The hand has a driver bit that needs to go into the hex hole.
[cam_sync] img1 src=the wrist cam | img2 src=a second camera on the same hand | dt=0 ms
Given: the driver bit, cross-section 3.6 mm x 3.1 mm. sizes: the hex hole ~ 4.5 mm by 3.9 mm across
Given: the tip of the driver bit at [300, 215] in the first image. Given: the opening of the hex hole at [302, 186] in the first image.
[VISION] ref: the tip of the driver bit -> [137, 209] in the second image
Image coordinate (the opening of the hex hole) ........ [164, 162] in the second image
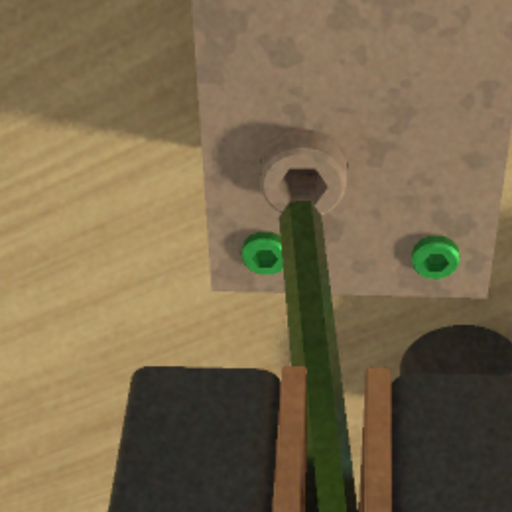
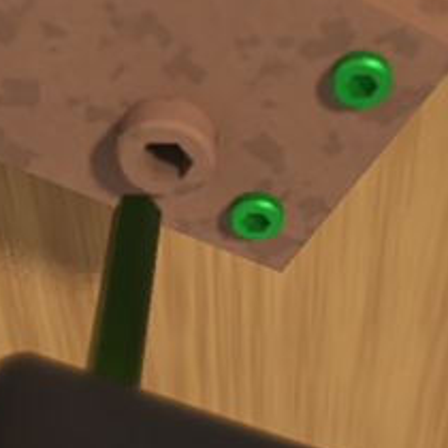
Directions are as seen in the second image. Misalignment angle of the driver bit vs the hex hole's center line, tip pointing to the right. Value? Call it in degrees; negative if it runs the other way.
1
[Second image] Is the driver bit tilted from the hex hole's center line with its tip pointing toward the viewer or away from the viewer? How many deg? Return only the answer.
away, 6°
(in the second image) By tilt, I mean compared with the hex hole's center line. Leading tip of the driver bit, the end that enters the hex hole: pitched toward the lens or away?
Away
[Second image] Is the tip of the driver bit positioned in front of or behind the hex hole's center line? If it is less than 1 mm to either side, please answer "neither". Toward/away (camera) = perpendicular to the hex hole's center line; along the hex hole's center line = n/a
neither
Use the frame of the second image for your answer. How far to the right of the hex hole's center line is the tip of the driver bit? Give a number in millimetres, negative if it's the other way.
-1.6
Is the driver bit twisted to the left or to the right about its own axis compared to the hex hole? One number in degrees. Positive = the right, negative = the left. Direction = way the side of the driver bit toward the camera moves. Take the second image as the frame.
0
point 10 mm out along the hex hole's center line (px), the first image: [298, 260]
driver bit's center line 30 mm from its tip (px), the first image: [327, 475]
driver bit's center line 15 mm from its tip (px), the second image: [116, 353]
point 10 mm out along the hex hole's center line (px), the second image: [154, 256]
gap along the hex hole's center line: 6.1 mm
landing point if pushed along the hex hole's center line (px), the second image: [144, 154]
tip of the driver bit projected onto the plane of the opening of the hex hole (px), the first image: [302, 171]
